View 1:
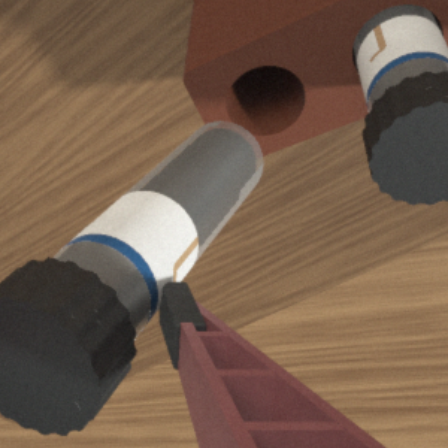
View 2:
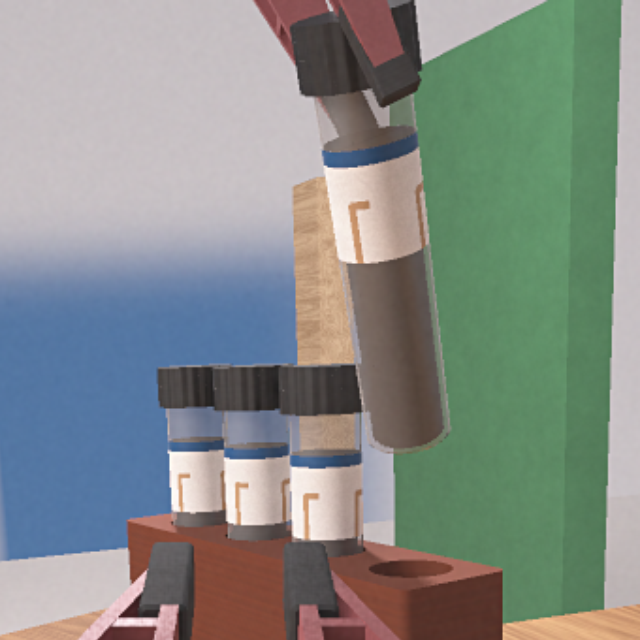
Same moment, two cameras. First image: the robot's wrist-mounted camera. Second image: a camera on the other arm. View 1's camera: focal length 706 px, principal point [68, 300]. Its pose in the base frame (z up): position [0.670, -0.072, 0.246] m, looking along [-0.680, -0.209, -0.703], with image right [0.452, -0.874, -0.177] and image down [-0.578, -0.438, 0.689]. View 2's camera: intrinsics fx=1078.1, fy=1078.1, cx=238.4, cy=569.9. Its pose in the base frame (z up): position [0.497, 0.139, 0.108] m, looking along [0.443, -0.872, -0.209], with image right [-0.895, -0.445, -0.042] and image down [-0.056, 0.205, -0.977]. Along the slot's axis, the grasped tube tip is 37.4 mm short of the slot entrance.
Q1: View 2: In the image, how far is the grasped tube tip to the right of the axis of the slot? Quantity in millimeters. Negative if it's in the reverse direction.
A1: -0.2
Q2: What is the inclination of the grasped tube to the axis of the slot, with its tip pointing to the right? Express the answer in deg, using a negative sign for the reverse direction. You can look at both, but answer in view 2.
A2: 6
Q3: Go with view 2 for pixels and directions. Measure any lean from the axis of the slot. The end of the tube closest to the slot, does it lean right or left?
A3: It leans right.
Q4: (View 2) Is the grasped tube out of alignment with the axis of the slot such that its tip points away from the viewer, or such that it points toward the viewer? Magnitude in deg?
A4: Away, 20°
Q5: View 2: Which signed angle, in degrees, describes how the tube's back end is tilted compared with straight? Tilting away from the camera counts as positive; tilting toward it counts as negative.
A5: -20°
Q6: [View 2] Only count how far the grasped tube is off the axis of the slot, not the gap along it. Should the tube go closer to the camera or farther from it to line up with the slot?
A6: Farther
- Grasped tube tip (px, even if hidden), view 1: [224, 160]
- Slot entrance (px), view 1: [265, 101]
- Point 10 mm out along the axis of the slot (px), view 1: [265, 118]
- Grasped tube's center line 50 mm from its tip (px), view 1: [149, 239]
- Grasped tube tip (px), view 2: [409, 436]
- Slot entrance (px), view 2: [410, 568]
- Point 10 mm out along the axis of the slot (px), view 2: [410, 532]
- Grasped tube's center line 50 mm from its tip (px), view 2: [383, 245]
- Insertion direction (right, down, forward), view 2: [0.04, 0.98, 0.21]
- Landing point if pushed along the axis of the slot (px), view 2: [410, 577]
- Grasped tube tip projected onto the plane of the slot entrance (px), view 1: [226, 91]
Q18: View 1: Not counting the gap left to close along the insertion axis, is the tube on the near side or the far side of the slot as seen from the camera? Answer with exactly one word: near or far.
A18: near
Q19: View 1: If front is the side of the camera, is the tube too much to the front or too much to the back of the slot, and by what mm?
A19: Too much to the front, 4.1 mm.
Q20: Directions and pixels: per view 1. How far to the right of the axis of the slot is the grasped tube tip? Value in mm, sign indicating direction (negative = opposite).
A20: -11.2
